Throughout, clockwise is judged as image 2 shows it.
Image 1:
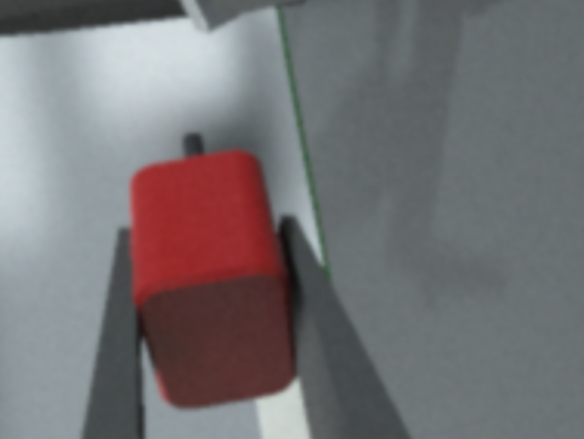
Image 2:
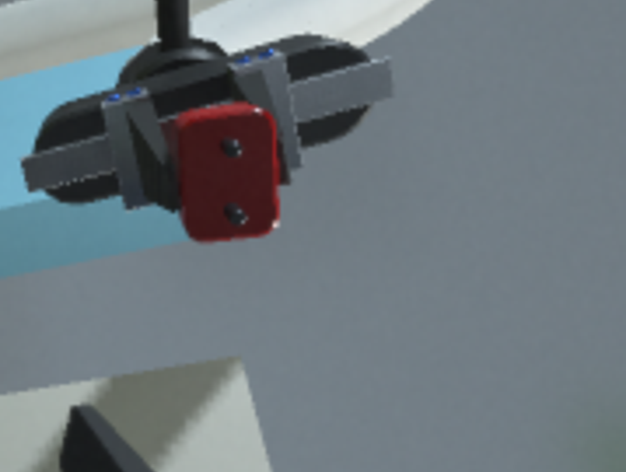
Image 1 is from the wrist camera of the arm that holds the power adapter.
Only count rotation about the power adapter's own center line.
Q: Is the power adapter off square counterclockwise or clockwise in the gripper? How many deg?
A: 7° clockwise

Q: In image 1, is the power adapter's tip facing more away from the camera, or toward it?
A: away
